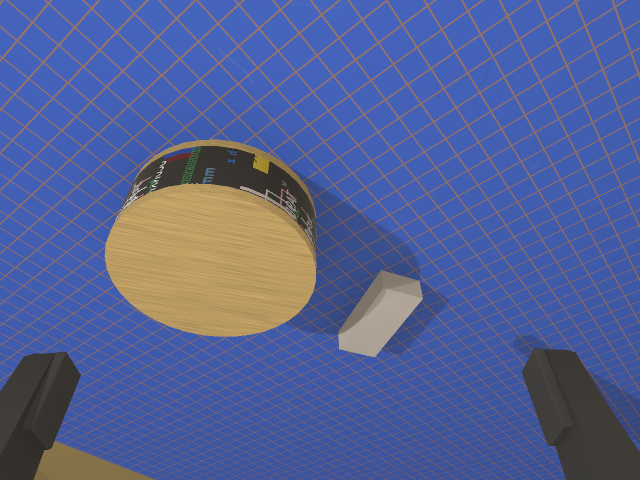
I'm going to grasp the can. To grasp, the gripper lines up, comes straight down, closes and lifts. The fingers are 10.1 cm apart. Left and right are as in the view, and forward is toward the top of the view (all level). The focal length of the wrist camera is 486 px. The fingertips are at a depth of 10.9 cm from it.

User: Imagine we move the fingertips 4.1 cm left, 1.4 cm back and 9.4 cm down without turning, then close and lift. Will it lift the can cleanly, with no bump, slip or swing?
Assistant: No

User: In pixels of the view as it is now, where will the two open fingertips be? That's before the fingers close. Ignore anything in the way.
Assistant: (71, 173) and (333, 171)
